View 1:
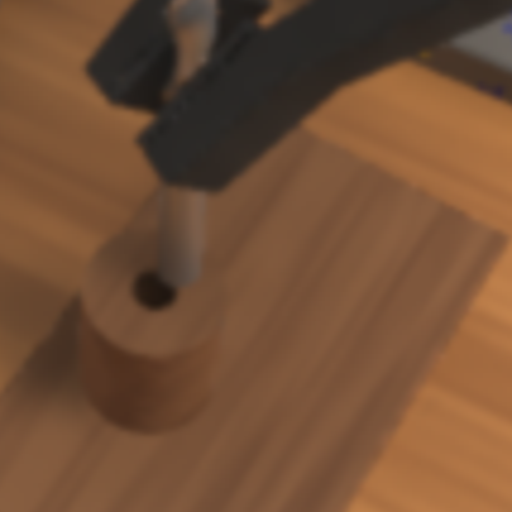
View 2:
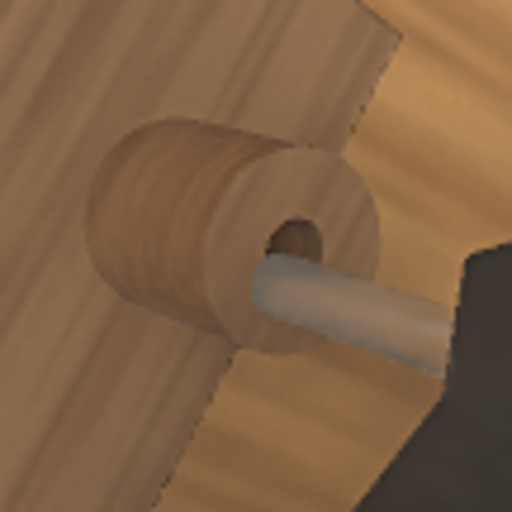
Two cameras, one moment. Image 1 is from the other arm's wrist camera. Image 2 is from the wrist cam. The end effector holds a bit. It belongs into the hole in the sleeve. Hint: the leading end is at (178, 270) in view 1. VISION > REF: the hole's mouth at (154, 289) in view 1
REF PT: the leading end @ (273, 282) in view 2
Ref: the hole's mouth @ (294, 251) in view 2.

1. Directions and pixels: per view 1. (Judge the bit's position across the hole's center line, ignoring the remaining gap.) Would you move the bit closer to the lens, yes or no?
Yes
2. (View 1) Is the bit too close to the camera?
No.
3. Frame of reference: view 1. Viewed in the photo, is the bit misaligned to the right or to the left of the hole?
Right
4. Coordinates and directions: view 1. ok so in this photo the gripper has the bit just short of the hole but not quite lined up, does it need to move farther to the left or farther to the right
farther to the left
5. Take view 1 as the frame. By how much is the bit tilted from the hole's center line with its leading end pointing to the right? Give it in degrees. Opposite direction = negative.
1.8
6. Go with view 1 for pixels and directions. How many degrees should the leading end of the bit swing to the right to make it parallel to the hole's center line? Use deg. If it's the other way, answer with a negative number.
-1.8
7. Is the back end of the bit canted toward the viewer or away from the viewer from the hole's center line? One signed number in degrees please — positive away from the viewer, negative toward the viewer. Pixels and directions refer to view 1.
0.8
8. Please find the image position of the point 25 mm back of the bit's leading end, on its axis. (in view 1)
(184, 155)
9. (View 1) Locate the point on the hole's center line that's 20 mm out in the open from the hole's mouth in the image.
(162, 203)
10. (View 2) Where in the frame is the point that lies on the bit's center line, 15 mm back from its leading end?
(380, 319)
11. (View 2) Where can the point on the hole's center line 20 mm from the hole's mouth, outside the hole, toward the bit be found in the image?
(434, 295)
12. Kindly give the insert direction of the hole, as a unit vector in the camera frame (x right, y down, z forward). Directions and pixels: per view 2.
[-0.66, -0.15, 0.74]
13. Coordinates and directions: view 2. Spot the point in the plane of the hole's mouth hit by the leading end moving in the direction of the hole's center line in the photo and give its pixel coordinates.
(265, 280)
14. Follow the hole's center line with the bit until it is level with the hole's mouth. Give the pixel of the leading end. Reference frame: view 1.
(178, 275)
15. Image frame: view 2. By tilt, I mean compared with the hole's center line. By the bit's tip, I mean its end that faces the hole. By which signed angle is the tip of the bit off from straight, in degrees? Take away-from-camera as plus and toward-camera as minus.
-2.0°
